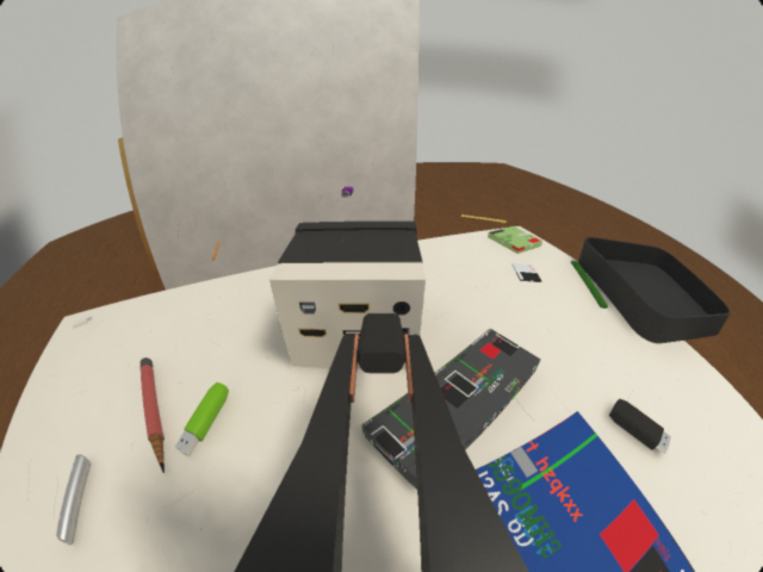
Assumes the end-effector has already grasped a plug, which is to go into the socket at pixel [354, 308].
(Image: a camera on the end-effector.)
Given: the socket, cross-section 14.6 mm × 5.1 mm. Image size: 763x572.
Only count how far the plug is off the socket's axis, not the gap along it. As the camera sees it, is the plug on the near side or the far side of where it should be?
the near side

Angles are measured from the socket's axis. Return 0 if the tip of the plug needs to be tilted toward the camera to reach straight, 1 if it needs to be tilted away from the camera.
0

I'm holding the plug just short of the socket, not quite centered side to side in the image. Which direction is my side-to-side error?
Rightward.

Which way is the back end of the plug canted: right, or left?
It's canted left.
